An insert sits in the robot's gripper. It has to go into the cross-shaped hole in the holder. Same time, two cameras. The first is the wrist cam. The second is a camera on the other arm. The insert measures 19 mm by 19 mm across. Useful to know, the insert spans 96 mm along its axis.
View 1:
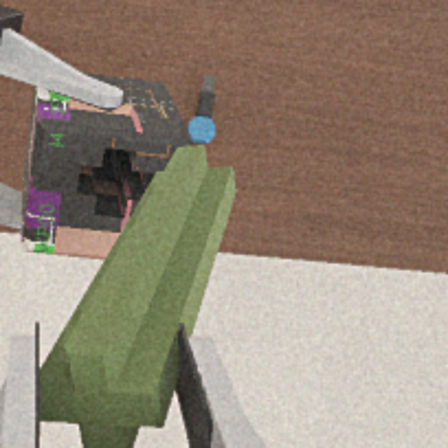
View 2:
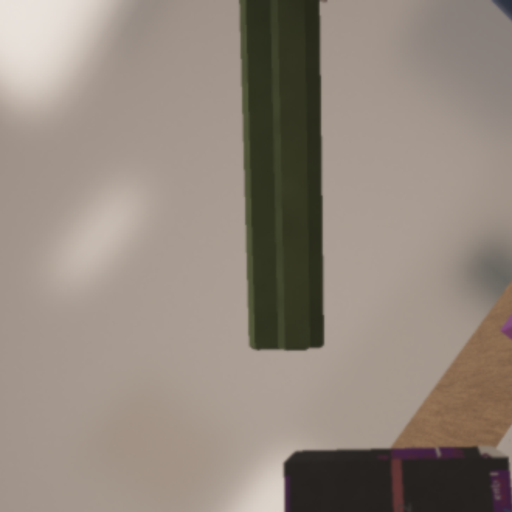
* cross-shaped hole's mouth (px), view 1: x=114, y=183
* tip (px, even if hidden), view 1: x=196, y=180
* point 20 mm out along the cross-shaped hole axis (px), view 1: x=121, y=213
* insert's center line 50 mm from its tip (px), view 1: x=157, y=267
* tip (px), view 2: x=286, y=348
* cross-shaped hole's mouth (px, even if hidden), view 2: x=357, y=458
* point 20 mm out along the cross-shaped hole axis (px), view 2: x=354, y=374
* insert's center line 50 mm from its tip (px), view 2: x=282, y=155
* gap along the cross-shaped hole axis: 31 mm
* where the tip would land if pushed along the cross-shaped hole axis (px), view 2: x=287, y=464
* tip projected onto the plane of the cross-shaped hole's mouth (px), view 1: x=176, y=137
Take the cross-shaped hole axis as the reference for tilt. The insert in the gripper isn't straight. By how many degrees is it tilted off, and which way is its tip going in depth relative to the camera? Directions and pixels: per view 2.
20°, tip away from the camera
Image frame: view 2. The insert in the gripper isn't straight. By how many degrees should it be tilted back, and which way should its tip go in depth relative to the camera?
20°, tip toward the camera
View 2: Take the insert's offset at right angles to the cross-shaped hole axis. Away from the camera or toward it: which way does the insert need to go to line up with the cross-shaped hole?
toward
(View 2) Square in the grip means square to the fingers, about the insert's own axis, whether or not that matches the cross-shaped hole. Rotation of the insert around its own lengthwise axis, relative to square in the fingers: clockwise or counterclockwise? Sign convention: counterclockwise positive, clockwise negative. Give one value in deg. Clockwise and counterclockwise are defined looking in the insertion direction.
+12
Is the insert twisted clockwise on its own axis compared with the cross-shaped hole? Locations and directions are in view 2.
no
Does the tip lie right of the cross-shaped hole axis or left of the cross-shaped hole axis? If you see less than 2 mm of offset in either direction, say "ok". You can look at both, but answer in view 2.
left
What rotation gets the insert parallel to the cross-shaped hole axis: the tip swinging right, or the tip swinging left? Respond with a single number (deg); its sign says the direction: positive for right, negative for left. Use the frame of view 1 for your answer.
-17
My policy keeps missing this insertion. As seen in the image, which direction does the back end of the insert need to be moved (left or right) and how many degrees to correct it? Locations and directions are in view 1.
Right, 17 degrees
